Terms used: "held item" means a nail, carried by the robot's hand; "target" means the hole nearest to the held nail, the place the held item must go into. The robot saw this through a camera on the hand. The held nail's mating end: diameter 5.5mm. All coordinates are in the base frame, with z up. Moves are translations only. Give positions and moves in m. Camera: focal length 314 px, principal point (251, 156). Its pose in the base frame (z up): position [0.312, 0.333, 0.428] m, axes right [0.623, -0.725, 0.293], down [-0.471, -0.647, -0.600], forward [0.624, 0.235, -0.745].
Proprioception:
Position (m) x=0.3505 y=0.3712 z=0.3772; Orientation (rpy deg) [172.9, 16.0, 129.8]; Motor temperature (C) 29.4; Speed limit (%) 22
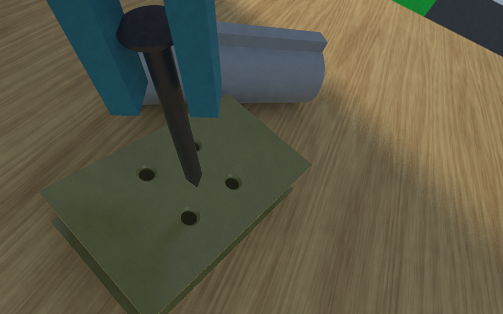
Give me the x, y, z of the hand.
x=0.3505 y=0.3712 z=0.3772
